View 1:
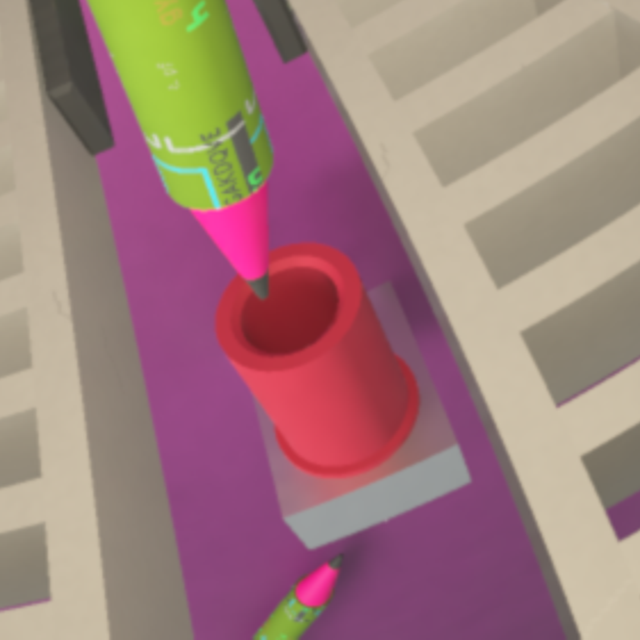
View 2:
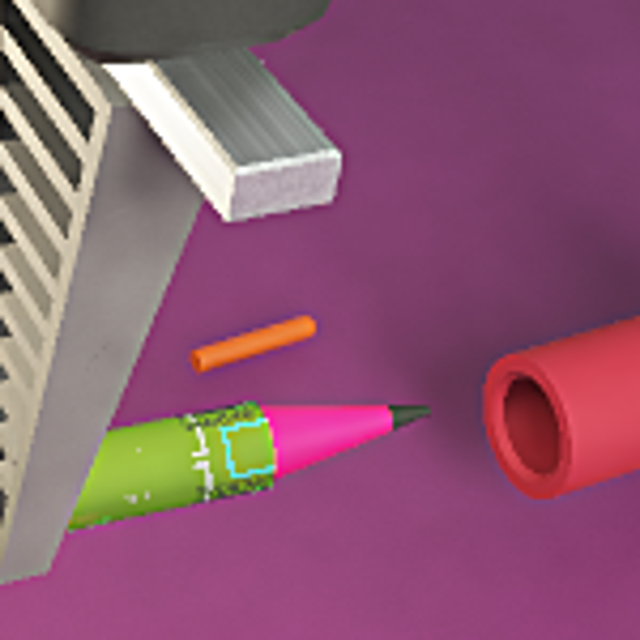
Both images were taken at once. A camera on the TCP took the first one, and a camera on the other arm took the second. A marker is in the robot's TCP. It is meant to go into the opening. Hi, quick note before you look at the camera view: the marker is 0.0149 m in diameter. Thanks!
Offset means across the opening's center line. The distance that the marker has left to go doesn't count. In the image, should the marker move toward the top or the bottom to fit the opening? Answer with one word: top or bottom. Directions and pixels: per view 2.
bottom

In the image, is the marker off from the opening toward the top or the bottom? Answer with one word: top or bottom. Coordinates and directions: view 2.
top

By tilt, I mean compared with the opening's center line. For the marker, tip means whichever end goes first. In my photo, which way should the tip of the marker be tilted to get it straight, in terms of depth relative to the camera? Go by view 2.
Away from the camera

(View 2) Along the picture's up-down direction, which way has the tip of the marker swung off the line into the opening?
Downward

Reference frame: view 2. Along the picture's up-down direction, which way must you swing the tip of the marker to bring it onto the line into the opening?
Upward

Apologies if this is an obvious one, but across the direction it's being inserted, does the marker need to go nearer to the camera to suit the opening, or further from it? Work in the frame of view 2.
further

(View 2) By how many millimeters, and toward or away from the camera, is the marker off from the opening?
10.2 mm toward the camera.
